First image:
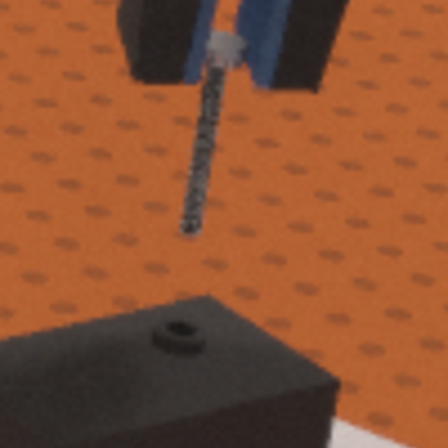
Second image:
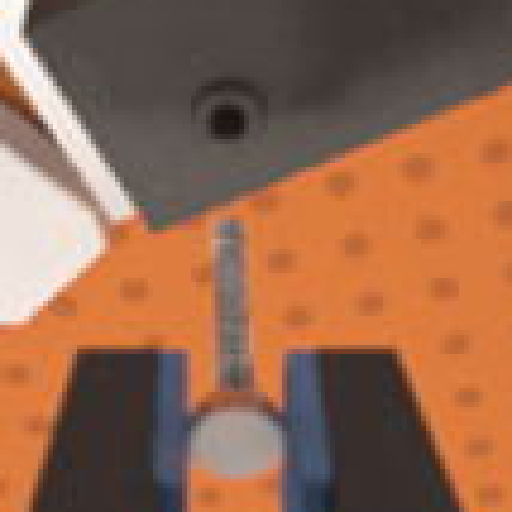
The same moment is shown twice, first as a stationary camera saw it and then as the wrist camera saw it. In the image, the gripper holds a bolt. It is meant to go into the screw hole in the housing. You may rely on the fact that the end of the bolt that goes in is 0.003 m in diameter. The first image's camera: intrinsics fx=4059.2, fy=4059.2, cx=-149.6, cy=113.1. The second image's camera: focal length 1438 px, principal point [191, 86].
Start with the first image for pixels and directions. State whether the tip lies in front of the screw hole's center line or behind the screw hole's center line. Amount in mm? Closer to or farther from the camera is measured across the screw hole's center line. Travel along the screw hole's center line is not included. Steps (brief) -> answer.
The first image: tip at [189, 232], screw hole at [180, 328]
The second image: tip at [229, 228], screw hole at [228, 122]
Let g be the gap along the axis, d the offset away from the first image's camera, and s the offset to the right in the first image
s ≈ -0.9 mm
In the first image it looks 12.7 mm out along the axis: 0.91 g + 0.42 d = 12.7
In the second image it looks 9.6 mm out along the axis: 0.53 g + 0.8 d - 0.27 s = 9.6
Solving: g = 12.3 mm, d = 3.5 mm
Answer: Behind, 3.5 mm
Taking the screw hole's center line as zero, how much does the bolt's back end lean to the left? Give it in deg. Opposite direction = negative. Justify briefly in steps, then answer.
Tip at [189, 232]
20 mm back along its center line: [212, 92]
If it were straight, that would be at [212, 92]
The difference has a component of 0.0 px to the right
At about 7.75 px/mm, that's 0.0 / 7.75 = 0.0 mm
Its back end leans asin(0.0 / 20) = 0° that way
Answer: 0
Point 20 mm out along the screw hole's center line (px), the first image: [203, 190]
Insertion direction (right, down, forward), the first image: [-0.12, 0.91, 0.39]
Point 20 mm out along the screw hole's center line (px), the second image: [233, 247]
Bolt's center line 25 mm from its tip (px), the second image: [236, 422]
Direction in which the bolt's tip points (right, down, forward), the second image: [0.00, -0.51, 0.86]
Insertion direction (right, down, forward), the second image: [0.00, -0.51, 0.86]
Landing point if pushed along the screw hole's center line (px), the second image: [226, 153]
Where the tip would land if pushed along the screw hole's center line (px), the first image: [175, 316]
